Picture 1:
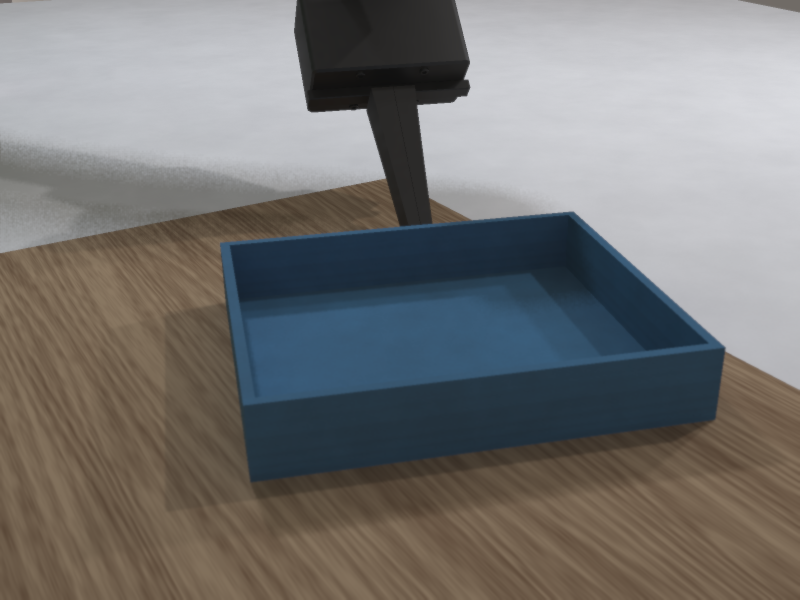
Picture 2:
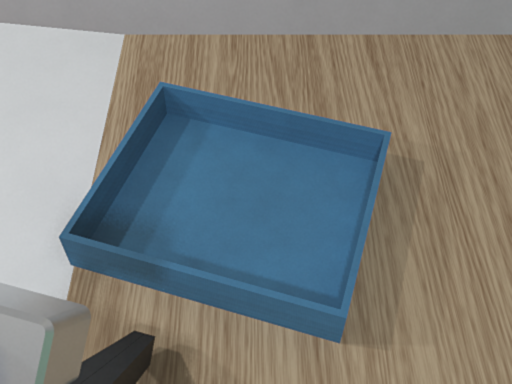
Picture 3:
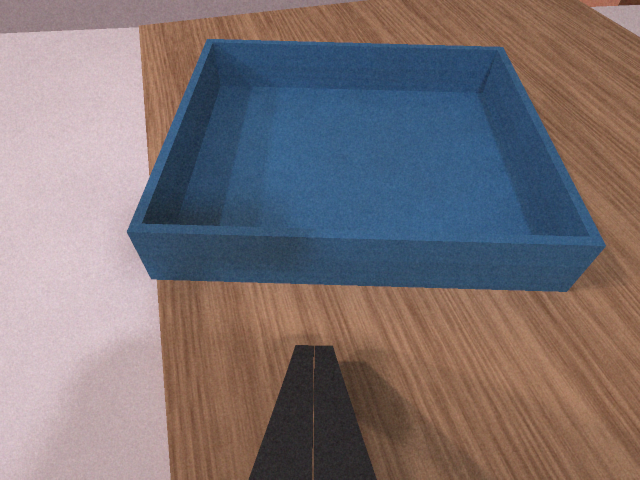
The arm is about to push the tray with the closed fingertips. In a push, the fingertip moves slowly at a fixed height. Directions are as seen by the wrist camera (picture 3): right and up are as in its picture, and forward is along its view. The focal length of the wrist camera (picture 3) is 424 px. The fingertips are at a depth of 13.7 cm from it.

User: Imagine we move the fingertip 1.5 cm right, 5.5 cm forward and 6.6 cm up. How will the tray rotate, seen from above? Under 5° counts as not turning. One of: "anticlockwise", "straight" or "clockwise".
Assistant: straight

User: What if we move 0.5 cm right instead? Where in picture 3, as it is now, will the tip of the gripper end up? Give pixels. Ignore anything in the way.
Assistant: [328, 367]
